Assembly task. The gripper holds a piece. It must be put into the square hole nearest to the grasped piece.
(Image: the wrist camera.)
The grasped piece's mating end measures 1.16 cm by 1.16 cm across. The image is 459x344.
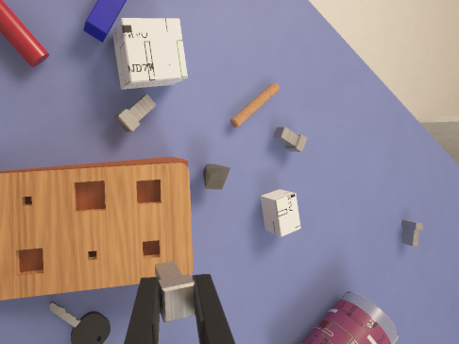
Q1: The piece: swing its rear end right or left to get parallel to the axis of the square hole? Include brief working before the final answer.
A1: Tip at (164, 272)
30 mm back along its center line: (179, 302)
If it were straight, that would be at (171, 303)
The difference has a component of 7.9 px right
At about 2.1 px/mm, that's 7.9 / 2.1 = 3.8 mm
Its rear end leans asin(3.8 / 30) = 7° that way, so its tip points left
=> left
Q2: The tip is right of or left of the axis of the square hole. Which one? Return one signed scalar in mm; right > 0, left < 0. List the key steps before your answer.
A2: Tip at (164, 272), square hole at (151, 249)
Gap along the axis ≈ 34.0 mm
Pushed straight in, it lands at (159, 247)
Its miss has a component of 8.4 px right
Scale that way ≈ 1.43 px/mm
Offset = 8.4 / 1.43 = 5.9 mm
=> 5.9
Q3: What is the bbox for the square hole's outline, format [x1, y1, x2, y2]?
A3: [142, 240, 160, 258]
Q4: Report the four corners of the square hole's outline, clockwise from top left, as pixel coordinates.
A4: (142, 241), (159, 240), (160, 257), (143, 258)
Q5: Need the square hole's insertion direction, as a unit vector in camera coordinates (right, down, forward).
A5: [-0.14, 0.00, 0.99]
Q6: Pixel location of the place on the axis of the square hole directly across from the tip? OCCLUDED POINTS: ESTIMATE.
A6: (154, 274)
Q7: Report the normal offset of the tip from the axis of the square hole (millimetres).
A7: 5.9
